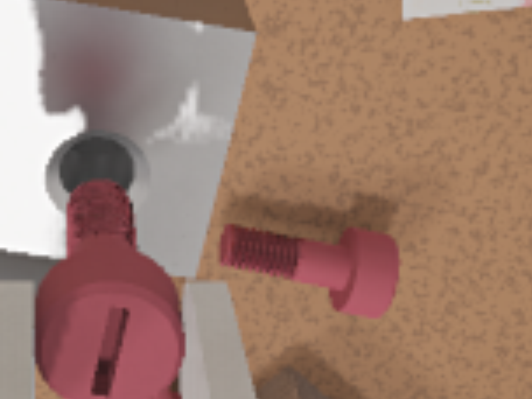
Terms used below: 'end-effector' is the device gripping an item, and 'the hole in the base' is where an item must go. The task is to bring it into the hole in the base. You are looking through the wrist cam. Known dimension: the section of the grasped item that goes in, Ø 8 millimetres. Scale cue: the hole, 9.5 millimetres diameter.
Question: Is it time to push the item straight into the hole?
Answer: Yes. It's lined up and straight, so guide it straight in.
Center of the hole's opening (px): (97,178)
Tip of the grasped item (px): (99,207)
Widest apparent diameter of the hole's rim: 77 px
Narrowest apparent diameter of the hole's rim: 68 px
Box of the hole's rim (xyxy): [59, 143, 136, 212]
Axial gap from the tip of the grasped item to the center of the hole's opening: 6.9 mm
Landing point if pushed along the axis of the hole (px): (97,180)
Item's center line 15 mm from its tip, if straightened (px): (103,274)
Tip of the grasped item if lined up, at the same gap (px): (99,205)
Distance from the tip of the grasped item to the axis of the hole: 0.3 mm
